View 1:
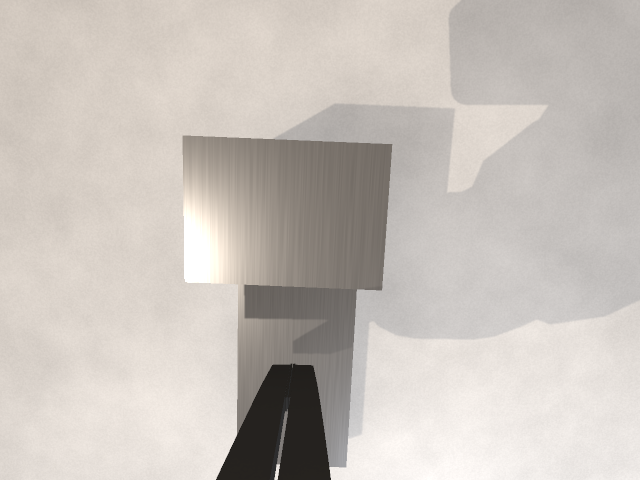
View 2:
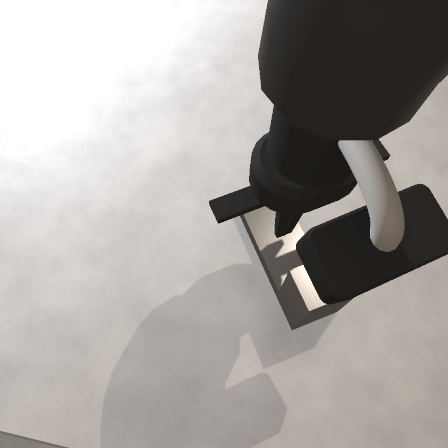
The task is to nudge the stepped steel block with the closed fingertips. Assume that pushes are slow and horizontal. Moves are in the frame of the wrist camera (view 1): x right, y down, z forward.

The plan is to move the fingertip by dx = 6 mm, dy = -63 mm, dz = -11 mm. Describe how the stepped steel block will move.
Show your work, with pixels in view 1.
The push goes from [293, 369] to [307, 189].
In view 1, it goes mostly up.
The center of mass is at [296, 270].
The push's line passes through the center of mass.
Pushing up, through the center of mass, slides it with almost no turn.
Answer: It slides along with almost no turn.
